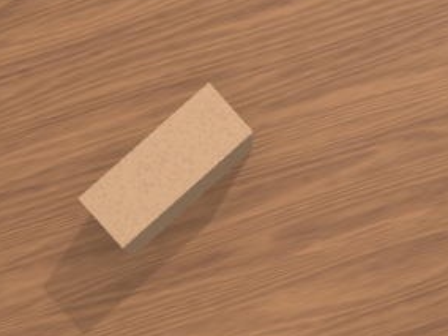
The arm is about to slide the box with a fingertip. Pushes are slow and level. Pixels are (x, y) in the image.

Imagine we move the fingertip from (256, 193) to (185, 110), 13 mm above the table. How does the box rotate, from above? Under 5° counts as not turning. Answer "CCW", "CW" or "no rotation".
CCW
